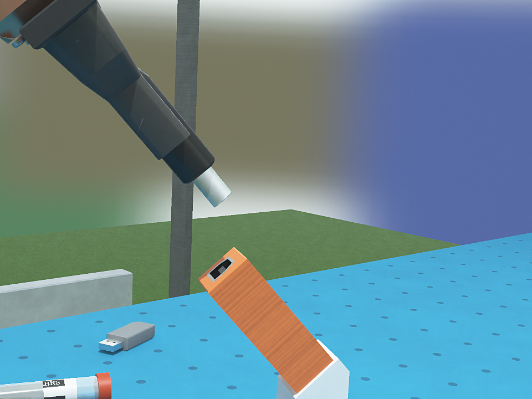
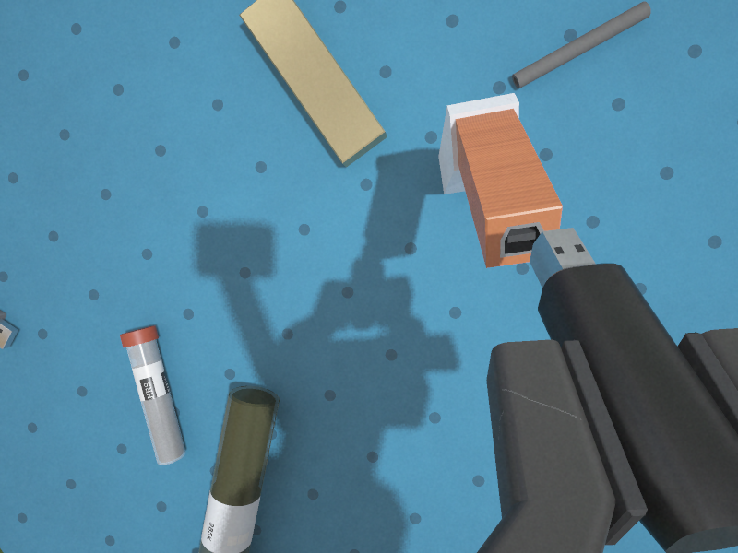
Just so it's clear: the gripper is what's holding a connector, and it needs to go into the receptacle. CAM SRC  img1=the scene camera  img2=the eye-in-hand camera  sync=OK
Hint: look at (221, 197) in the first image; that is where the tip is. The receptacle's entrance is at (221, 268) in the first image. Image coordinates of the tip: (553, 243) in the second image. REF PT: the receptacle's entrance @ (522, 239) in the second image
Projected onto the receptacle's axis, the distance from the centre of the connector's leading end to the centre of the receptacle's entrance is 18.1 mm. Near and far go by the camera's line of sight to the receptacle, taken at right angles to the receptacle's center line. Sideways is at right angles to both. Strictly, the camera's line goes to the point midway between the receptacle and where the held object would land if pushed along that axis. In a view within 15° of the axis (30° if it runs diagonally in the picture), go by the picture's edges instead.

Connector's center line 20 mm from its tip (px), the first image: (182, 150)
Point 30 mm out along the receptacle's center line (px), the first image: (161, 200)
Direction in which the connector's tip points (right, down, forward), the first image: [0.58, 0.73, 0.36]
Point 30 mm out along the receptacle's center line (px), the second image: (560, 342)
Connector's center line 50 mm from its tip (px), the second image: (716, 537)
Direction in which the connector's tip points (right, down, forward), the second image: [-0.08, -0.70, 0.71]
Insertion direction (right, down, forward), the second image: [-0.01, -0.71, 0.70]
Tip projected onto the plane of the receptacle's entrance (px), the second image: (528, 187)
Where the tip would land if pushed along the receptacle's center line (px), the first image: (256, 238)
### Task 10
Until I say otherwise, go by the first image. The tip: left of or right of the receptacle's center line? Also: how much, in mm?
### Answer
Right, 14.9 mm
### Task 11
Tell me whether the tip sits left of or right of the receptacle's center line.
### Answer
Right
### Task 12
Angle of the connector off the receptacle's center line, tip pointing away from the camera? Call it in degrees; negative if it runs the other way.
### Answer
3.9
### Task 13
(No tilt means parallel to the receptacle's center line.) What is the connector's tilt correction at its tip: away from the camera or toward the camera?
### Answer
The tip needs 3.9° toward the camera.
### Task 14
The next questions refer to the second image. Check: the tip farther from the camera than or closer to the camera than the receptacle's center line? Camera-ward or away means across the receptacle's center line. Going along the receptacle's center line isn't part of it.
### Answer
Closer
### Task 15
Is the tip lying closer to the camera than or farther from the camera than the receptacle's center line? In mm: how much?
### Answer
Closer, 13.9 mm
